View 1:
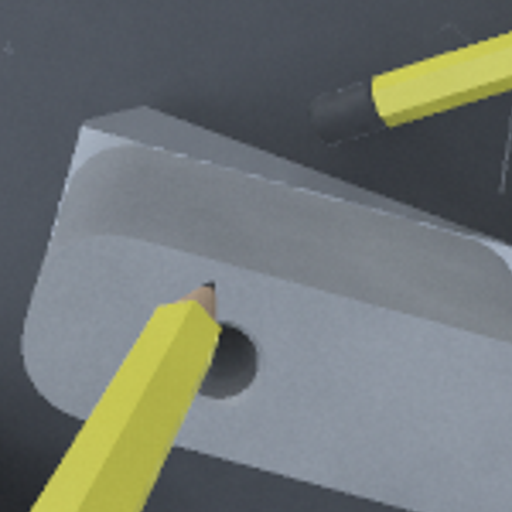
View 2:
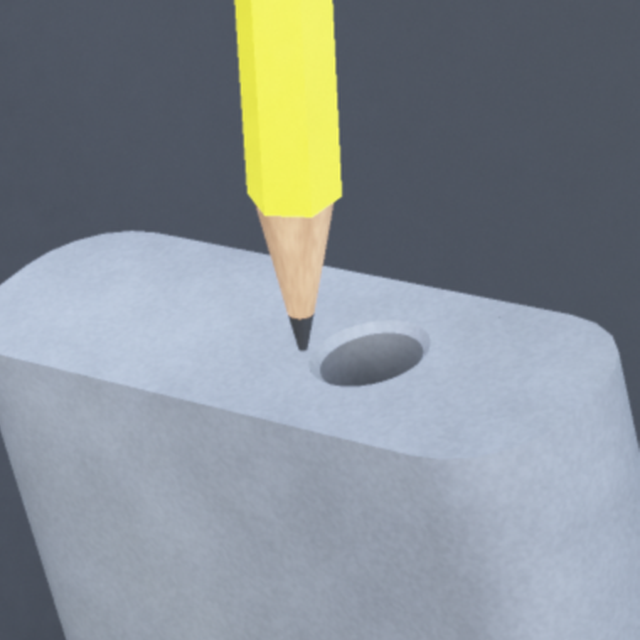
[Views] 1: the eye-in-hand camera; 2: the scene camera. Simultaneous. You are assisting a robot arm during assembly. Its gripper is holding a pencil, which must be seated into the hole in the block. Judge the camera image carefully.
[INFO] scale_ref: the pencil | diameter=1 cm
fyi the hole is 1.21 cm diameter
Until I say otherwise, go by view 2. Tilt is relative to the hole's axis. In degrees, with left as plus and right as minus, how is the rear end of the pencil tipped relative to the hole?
-9°
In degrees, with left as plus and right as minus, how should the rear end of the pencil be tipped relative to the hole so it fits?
+9°
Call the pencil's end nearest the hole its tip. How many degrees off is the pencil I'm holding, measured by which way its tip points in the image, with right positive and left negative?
-9°
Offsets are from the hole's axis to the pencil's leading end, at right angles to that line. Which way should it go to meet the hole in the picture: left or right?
Right
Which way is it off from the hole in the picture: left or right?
Left
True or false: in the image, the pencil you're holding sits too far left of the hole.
True
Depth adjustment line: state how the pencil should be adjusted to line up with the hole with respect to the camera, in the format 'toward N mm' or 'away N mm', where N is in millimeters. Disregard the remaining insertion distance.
away 15.1 mm
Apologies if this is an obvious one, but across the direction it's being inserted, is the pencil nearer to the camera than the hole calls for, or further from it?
nearer
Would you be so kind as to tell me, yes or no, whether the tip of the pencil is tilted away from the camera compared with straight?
Yes
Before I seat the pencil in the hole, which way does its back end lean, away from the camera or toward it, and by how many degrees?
Toward the camera, by 5 degrees.
